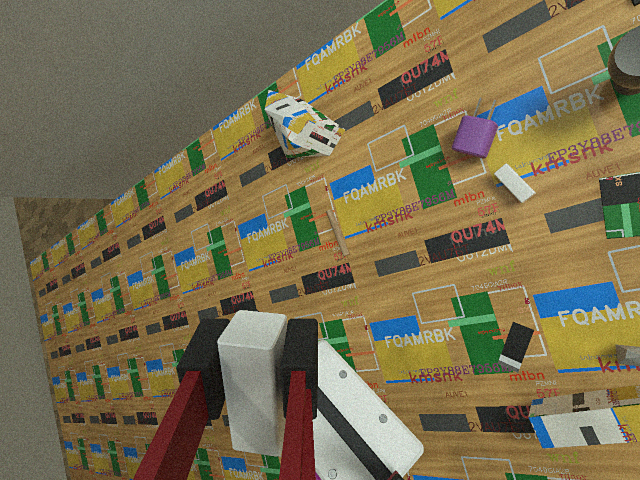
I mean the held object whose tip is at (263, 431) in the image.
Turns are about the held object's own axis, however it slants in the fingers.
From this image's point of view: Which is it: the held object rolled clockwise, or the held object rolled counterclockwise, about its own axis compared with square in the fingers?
clockwise
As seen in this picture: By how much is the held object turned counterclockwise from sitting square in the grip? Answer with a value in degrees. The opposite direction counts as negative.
-9
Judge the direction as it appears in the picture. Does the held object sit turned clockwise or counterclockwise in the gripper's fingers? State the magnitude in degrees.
clockwise, 9°
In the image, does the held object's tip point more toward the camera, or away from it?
away
